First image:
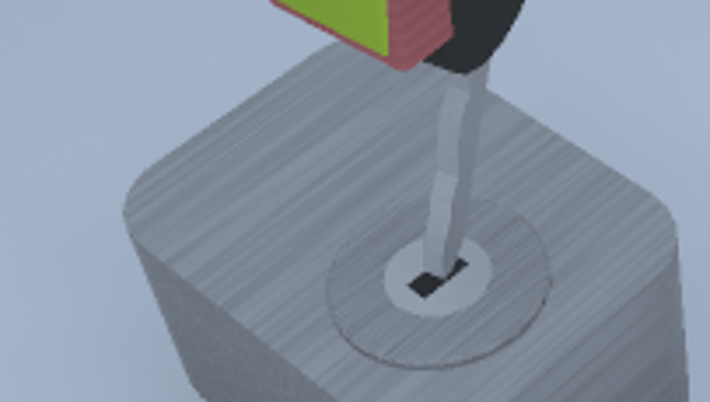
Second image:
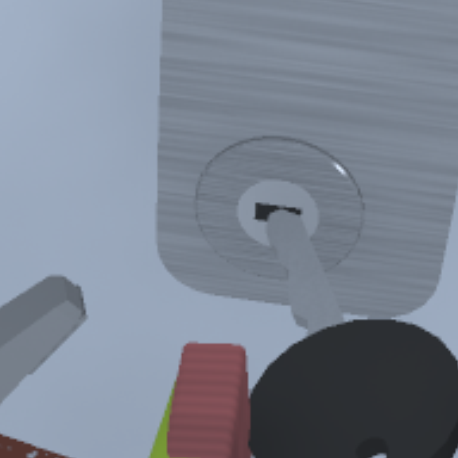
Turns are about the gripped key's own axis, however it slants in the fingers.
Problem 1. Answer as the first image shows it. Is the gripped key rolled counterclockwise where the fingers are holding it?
Yes
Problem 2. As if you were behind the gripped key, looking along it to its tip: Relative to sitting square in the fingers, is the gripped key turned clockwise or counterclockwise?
Counterclockwise
